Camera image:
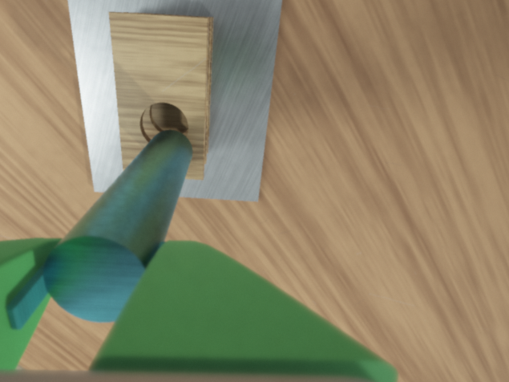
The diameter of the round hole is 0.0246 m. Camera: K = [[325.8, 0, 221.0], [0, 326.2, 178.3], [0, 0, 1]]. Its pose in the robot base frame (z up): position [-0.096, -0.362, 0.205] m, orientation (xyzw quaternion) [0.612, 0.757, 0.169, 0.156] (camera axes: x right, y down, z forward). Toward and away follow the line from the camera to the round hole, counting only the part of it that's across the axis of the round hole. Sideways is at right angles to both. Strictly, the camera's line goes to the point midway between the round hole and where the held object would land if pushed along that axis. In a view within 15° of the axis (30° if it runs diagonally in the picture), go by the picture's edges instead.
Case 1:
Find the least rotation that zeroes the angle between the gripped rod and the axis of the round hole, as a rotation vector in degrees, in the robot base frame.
[0, 6, 0]
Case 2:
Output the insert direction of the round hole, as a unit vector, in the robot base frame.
[0.00, 0.00, -1.00]
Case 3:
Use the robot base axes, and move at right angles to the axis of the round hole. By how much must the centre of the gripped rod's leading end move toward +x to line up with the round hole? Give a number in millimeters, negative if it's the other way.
-10.5
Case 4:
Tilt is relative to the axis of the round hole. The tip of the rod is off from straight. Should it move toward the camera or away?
toward
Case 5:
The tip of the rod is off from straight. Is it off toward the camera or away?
away
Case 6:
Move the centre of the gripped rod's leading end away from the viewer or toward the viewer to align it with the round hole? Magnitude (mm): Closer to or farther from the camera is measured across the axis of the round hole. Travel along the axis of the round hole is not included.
Toward, 8.2 mm
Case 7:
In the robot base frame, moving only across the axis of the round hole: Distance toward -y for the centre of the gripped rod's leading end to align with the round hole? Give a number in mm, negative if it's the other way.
5.7
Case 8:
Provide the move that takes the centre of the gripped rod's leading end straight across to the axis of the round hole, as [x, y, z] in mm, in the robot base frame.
[-10.5, -5.7, 0.0]
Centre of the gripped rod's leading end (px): (170, 151)
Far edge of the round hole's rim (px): (154, 146)
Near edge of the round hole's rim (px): (174, 105)
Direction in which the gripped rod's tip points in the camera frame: [0.01, -0.35, 0.94]
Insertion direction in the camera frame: [0.03, -0.45, 0.89]
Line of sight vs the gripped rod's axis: 18°
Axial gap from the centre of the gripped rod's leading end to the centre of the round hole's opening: 4.7 mm
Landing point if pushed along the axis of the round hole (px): (172, 147)
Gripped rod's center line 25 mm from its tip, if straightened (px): (161, 172)
